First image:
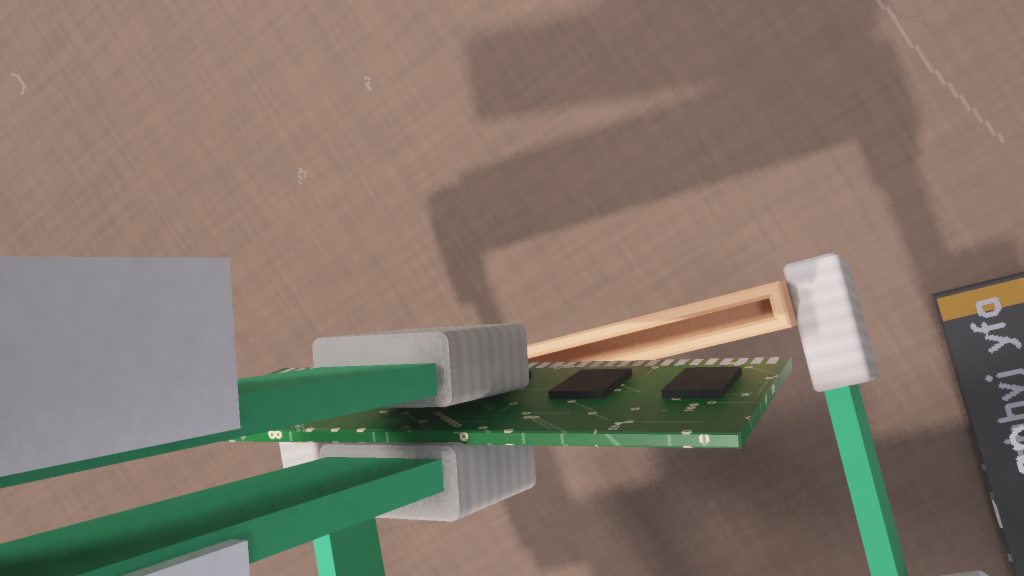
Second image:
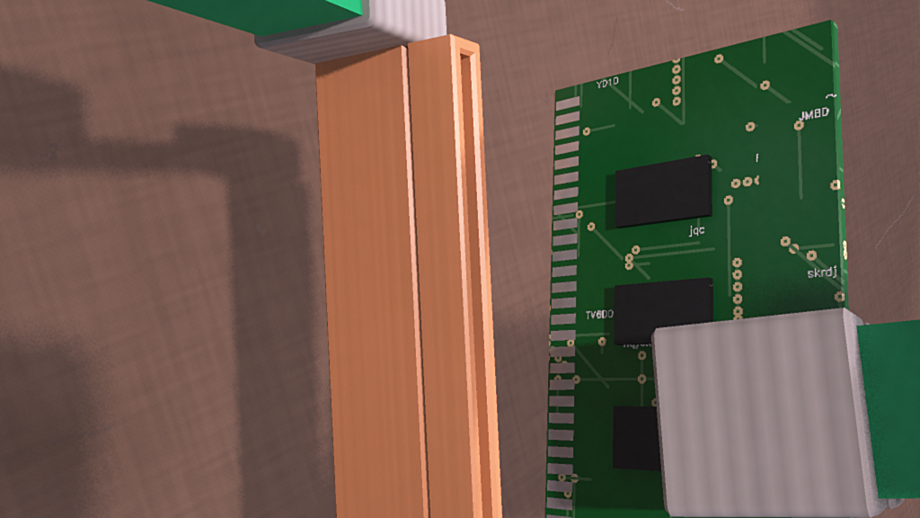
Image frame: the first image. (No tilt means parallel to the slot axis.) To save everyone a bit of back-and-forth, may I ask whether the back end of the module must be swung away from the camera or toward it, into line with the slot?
Toward
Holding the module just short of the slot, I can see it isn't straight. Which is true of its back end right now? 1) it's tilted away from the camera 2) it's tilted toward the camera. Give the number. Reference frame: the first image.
1
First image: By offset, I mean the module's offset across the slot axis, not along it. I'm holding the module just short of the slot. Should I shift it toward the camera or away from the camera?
I should shift it away from the camera.
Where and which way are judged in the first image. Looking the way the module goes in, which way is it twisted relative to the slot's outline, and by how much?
Clockwise, 12°
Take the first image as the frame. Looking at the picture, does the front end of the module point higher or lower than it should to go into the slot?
higher
